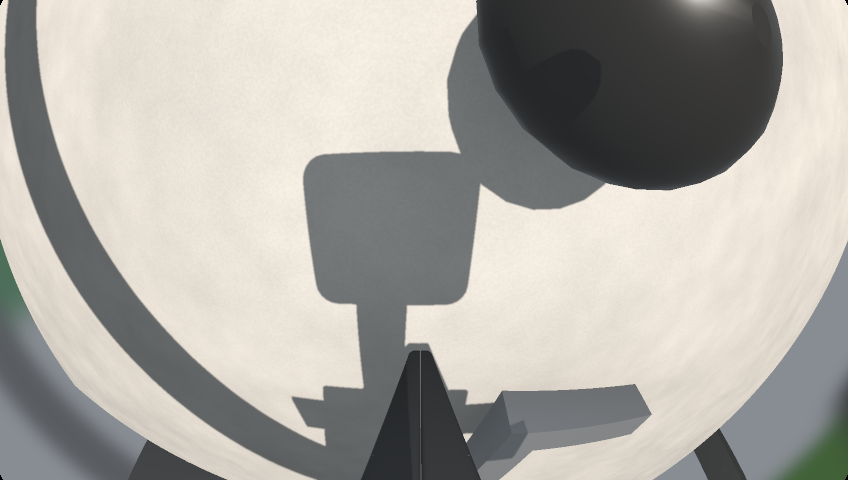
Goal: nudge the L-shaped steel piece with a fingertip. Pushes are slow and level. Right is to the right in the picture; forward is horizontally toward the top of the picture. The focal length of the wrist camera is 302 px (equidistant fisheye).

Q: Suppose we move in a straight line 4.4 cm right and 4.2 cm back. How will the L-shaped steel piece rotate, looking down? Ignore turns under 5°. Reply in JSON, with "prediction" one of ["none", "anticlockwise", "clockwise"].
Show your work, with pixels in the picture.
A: The push goes from [420, 354] to [529, 414].
In the picture, it goes mostly right.
The center of mass is at [547, 430]. Projected to the push's height, it's at [545, 423].
The push's line passes through the center of mass.
Pushing right, through the center of mass, slides it with almost no turn.
Answer: {"prediction": "none"}
